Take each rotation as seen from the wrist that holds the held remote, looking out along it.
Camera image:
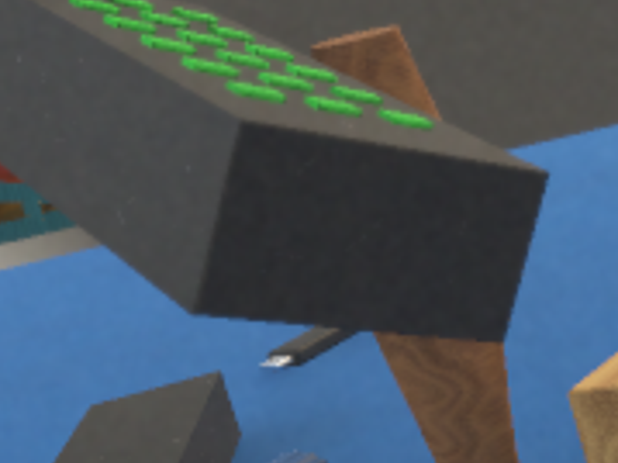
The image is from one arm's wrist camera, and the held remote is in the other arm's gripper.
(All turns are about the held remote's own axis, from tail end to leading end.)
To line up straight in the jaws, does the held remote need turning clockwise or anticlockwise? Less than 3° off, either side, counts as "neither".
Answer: Clockwise
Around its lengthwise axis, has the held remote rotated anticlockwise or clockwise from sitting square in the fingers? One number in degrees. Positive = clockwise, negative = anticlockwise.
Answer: -26.6
